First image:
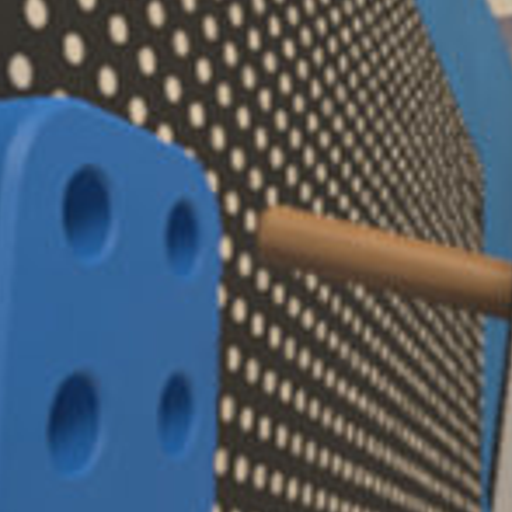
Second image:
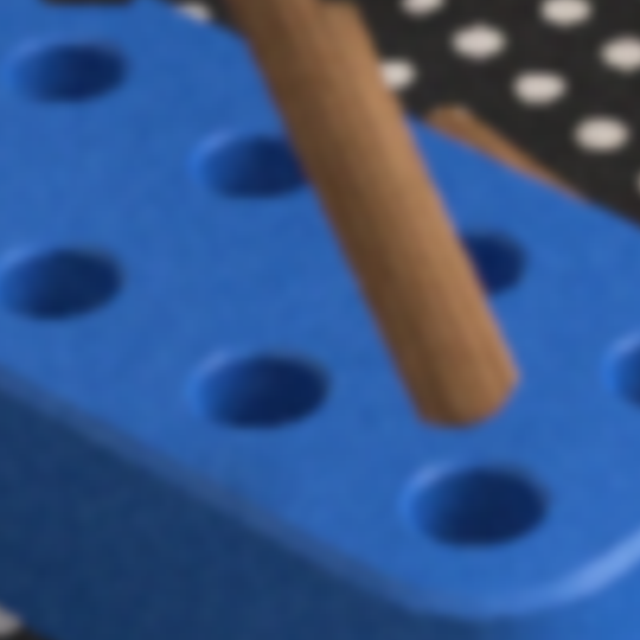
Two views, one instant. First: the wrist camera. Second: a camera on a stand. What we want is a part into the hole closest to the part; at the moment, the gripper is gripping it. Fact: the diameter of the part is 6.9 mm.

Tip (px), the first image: (257, 231)
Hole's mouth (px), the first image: (186, 240)
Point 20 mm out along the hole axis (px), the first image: (358, 228)
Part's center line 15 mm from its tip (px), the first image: (385, 262)
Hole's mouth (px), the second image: (476, 501)
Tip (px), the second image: (472, 405)
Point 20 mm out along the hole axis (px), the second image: (470, 235)
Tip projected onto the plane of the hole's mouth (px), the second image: (474, 510)
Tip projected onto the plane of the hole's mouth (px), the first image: (189, 236)
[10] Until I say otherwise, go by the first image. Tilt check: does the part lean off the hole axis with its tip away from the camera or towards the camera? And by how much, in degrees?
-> 10 degrees towards
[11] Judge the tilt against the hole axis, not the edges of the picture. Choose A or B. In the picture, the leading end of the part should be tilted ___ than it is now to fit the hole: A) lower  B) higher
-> A
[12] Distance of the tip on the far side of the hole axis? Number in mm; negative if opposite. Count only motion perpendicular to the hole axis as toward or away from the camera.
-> 1
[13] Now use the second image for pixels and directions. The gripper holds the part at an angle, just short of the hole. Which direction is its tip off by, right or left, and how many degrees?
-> Right, 20 degrees
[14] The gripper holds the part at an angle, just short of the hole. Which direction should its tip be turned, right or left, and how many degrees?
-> Left, 20 degrees
